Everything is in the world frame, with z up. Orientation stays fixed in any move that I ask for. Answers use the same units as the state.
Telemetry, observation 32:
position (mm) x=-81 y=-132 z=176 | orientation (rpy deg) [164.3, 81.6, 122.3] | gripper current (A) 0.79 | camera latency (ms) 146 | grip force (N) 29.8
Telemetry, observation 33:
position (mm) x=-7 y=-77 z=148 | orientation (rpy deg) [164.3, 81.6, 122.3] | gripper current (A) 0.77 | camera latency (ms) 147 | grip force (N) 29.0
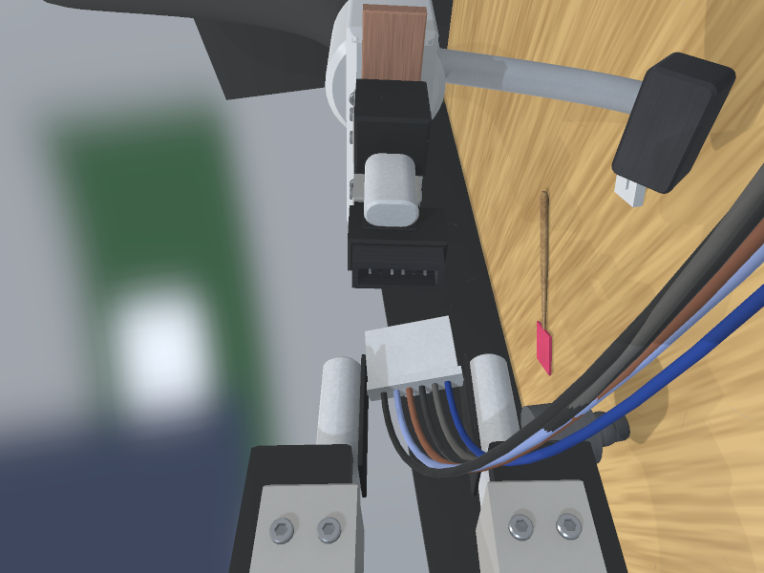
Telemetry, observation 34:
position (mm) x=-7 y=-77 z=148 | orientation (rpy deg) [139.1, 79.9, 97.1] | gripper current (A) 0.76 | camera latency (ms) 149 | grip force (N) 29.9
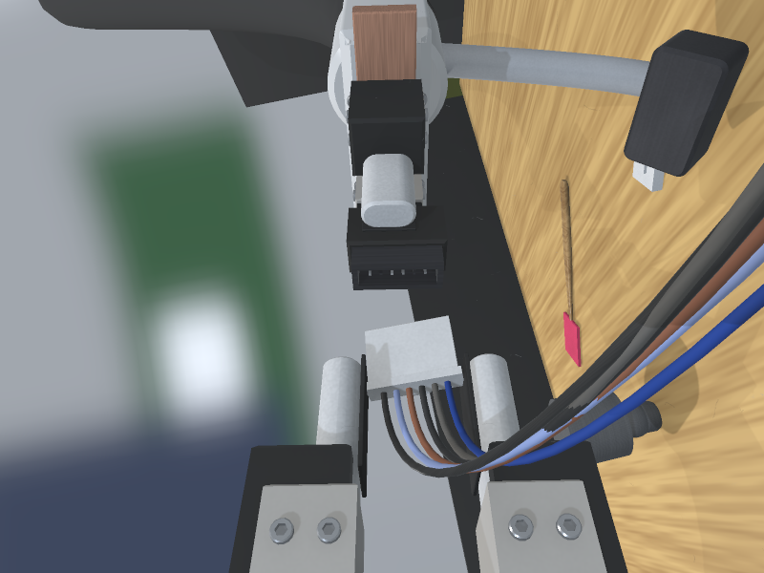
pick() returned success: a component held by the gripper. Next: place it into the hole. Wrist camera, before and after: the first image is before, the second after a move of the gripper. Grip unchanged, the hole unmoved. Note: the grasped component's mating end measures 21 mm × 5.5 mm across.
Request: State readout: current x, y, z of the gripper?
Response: x=-7 y=-77 z=148
